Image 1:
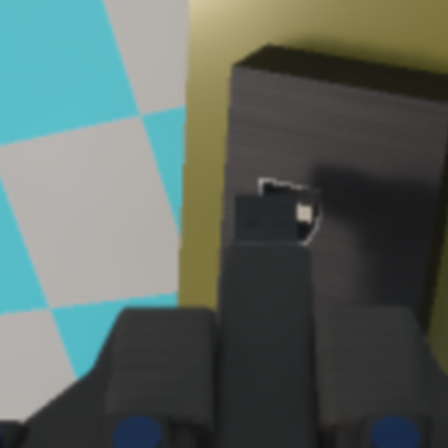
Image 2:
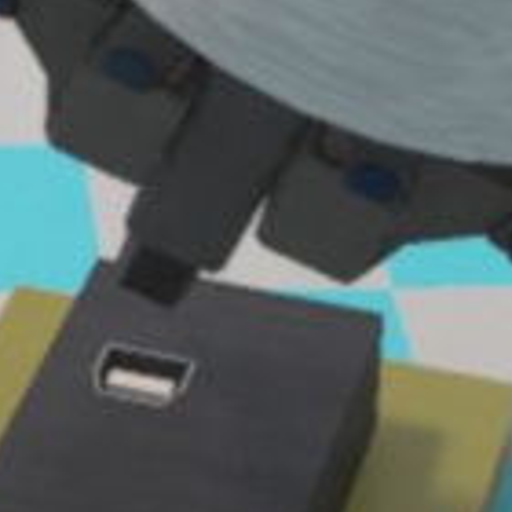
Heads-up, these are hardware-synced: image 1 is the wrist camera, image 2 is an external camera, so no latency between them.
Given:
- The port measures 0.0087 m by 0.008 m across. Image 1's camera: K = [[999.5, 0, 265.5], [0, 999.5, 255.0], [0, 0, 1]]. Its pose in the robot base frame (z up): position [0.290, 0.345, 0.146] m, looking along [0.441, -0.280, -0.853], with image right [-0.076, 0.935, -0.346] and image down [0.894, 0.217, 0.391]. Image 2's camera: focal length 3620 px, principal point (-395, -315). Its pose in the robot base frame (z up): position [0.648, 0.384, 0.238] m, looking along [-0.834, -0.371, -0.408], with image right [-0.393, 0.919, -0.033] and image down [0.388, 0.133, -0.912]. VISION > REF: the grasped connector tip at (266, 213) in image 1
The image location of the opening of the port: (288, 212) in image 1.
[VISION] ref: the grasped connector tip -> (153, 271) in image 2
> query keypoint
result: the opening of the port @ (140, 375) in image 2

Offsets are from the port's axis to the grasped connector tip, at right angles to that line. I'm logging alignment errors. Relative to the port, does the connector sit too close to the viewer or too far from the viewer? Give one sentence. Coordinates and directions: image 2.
It sits too far from the viewer.
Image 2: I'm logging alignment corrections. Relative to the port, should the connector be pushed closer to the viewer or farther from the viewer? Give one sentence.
It should be pushed closer to the viewer.
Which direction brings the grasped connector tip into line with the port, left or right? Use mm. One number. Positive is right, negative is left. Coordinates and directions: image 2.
-1
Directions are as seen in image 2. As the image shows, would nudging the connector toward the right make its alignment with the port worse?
Yes
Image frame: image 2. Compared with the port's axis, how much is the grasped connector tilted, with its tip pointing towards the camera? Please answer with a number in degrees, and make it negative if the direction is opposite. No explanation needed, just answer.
-23.9
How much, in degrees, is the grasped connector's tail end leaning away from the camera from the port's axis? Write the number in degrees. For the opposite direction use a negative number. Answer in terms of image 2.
-23.9
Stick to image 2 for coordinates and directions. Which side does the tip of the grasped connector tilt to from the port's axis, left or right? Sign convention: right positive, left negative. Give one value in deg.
-15.3
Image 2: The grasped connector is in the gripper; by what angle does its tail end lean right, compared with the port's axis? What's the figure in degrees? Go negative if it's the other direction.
15.3
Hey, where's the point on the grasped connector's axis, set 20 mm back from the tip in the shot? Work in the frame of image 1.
(266, 327)
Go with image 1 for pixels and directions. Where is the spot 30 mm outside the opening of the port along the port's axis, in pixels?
(204, 303)
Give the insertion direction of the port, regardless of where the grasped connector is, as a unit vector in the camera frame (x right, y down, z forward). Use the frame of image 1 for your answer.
[0.35, -0.39, 0.85]
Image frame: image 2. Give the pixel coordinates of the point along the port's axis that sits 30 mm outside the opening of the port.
(148, 121)
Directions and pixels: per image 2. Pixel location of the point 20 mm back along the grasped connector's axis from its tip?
(212, 165)
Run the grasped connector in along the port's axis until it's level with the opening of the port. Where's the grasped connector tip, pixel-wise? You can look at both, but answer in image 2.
(150, 355)
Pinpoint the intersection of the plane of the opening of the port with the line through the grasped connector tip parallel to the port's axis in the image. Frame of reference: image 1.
(291, 188)
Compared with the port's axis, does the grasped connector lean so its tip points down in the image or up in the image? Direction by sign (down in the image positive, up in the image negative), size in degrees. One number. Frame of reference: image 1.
-20.0
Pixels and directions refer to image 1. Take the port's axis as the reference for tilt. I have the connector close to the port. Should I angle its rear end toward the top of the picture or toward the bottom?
Top
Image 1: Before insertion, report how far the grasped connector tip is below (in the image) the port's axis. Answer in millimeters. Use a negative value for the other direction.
-4
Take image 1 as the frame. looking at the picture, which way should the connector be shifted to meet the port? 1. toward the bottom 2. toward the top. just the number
1
